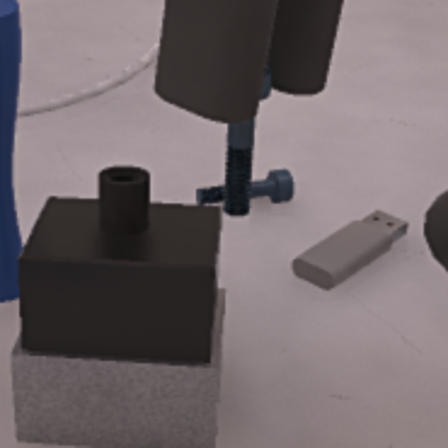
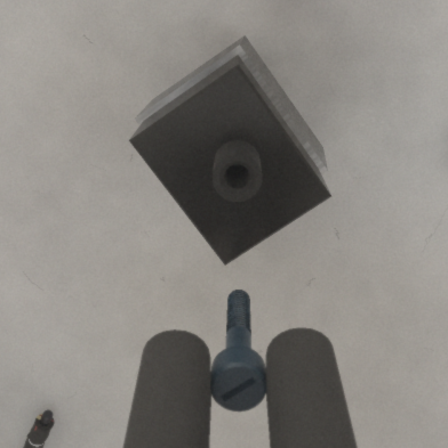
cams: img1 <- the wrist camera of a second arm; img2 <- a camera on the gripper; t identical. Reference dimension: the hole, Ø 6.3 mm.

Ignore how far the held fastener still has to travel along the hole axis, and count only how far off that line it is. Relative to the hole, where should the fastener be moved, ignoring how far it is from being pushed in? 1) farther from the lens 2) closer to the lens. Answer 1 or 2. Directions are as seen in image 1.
1

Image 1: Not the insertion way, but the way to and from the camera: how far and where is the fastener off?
20.3 mm too close to the camera

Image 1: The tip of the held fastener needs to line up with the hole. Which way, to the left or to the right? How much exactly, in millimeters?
25.8 mm left

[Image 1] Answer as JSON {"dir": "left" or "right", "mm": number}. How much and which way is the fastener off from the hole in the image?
{"dir": "right", "mm": 25.8}
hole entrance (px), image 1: (124, 174)
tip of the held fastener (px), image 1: (236, 211)
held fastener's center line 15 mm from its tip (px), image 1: (240, 147)
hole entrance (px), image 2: (237, 178)
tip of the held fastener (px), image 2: (238, 299)
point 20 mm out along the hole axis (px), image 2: (237, 209)
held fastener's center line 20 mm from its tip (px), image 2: (238, 348)
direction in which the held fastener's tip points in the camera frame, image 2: [0.01, -0.20, 0.98]
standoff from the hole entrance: 0.2 mm
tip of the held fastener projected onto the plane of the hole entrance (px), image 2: (238, 298)
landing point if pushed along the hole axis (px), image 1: (236, 212)

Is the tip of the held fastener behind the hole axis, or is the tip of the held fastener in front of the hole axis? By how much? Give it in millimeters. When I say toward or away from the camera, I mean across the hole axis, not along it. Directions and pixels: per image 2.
32.8 mm behind
